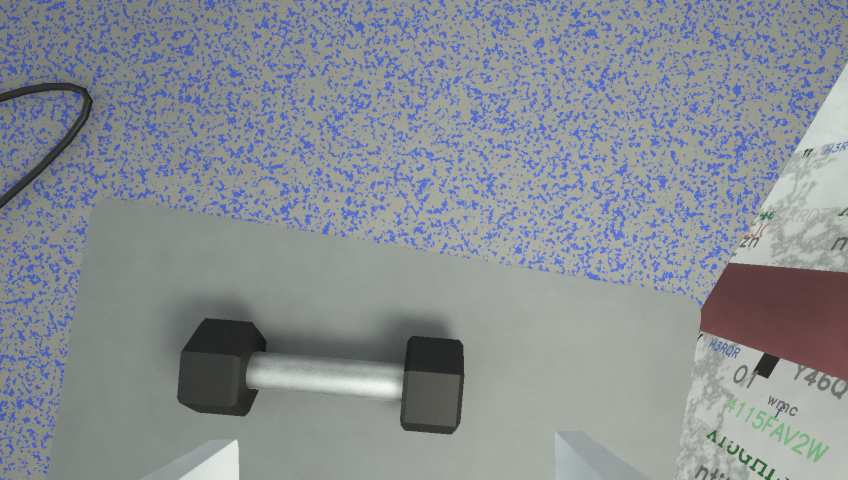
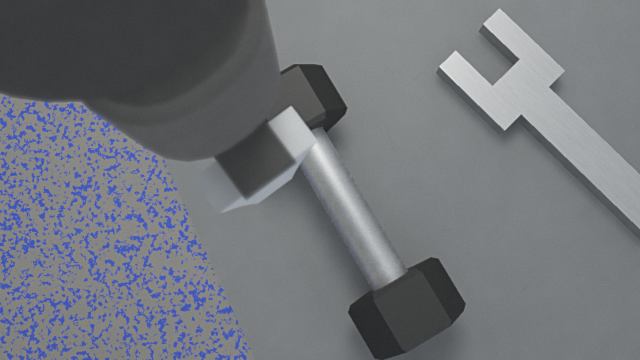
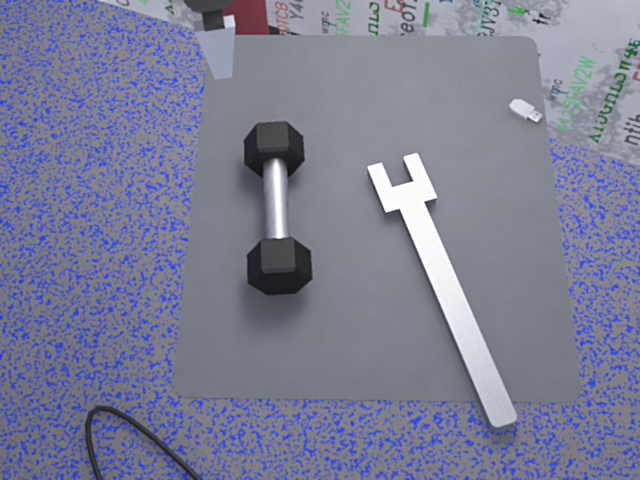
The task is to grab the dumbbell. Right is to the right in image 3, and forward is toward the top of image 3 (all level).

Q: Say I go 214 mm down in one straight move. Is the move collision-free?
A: Yes.
